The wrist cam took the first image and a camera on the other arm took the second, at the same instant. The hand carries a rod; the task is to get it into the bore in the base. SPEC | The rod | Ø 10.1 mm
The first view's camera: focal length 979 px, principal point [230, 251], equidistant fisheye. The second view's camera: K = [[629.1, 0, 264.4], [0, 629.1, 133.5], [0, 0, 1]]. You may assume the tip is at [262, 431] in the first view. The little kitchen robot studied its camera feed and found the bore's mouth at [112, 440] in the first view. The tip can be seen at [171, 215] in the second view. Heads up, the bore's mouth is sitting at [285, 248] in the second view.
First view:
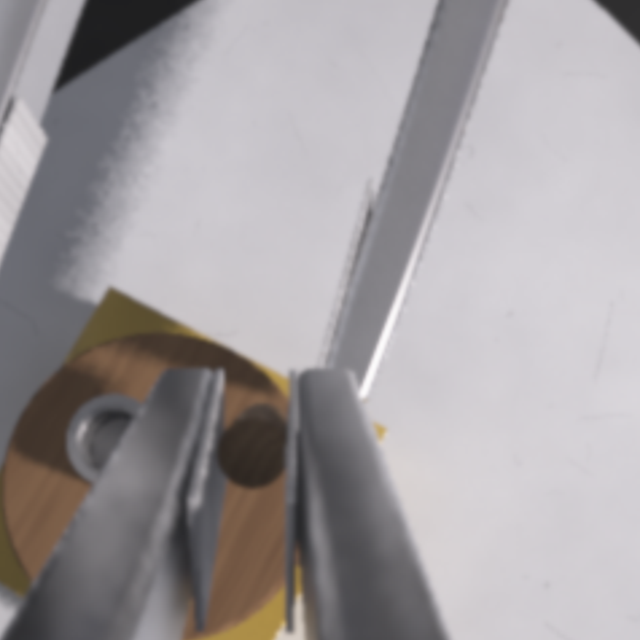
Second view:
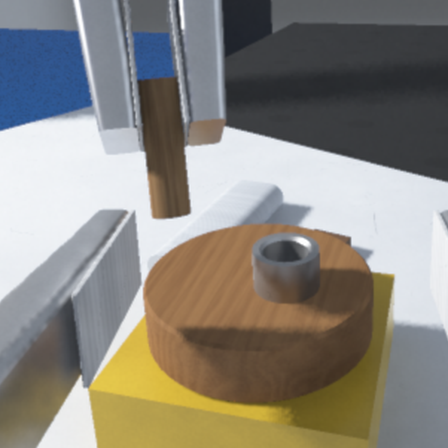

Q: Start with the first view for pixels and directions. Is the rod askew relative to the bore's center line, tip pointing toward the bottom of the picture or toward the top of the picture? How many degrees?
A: 16 degrees up

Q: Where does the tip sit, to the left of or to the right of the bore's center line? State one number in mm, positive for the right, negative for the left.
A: 29.2
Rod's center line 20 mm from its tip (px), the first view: [257, 443]
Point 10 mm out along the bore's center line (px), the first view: [102, 430]
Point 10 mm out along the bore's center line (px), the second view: [284, 214]
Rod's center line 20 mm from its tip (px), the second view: [163, 136]
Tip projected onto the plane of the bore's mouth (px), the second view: [176, 263]
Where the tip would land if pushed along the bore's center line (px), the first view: [265, 444]
